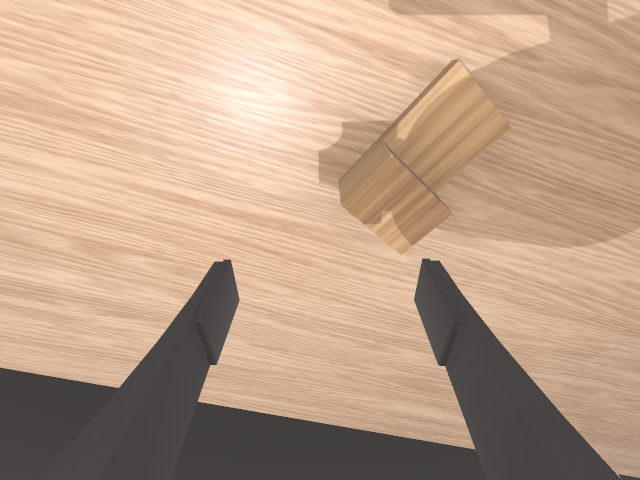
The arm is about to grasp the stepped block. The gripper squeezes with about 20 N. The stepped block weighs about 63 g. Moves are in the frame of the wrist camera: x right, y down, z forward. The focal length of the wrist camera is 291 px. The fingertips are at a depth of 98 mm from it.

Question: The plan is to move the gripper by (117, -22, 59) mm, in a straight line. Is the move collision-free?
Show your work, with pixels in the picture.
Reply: Path of the gripper's tip: (326, 279) to (540, 223)
Height above the table: 113 mm to 49 mm
Nothing is in the way.
Answer: Yes

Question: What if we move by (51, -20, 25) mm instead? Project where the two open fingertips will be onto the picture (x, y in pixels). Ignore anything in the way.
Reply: (374, 225) and (520, 223)

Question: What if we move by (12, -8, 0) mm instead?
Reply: (272, 256) and (453, 255)
